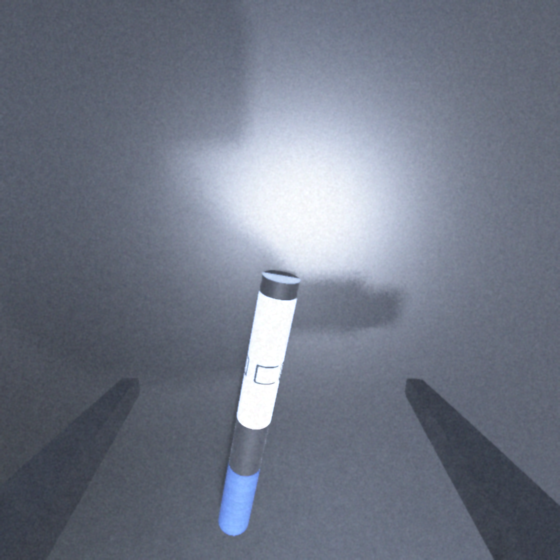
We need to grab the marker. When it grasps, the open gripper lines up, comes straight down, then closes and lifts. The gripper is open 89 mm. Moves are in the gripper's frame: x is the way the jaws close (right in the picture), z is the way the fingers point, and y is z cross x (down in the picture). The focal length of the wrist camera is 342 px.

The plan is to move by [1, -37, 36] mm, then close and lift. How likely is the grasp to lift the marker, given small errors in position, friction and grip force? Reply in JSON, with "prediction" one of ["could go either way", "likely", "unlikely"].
{"prediction": "unlikely"}
